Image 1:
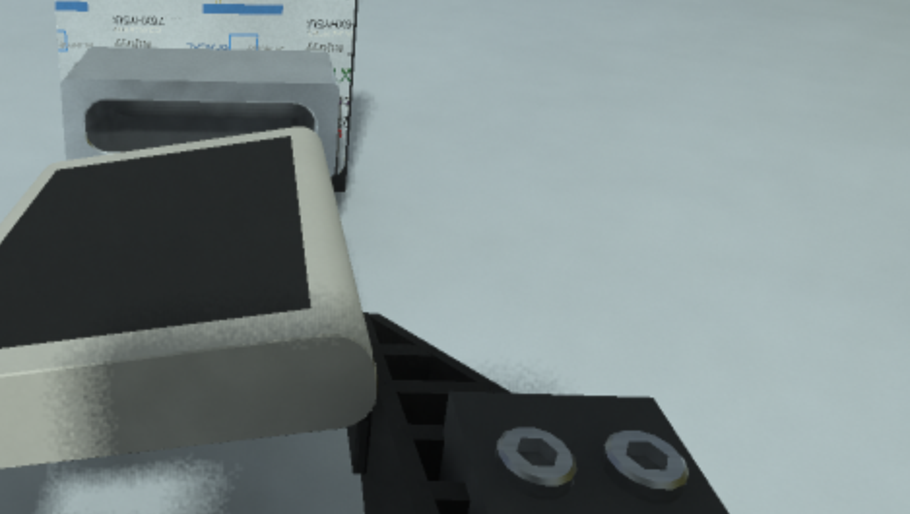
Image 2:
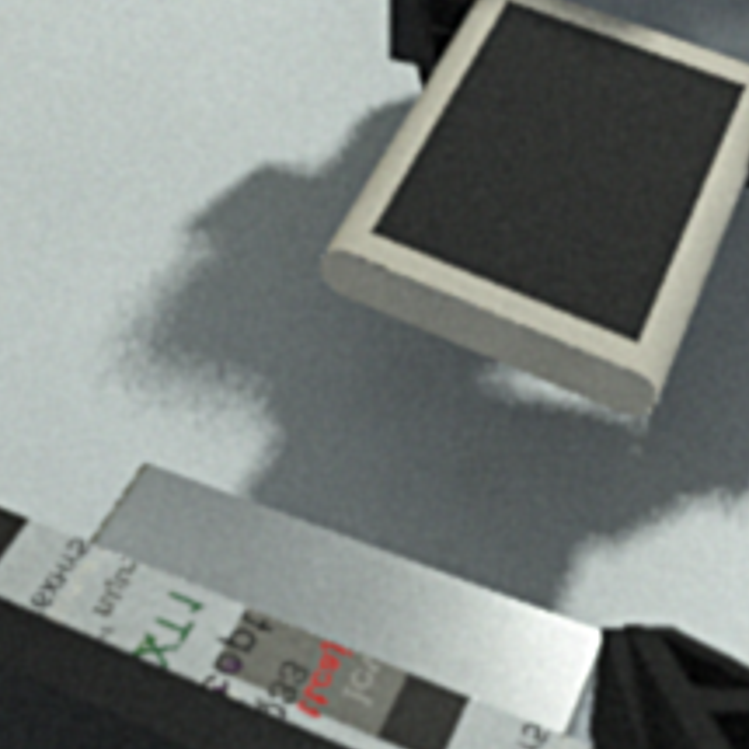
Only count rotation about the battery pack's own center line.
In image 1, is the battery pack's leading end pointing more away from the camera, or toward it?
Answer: away
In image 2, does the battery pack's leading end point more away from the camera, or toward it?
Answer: toward
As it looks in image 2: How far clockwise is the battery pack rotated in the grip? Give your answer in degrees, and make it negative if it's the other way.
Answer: 10.0
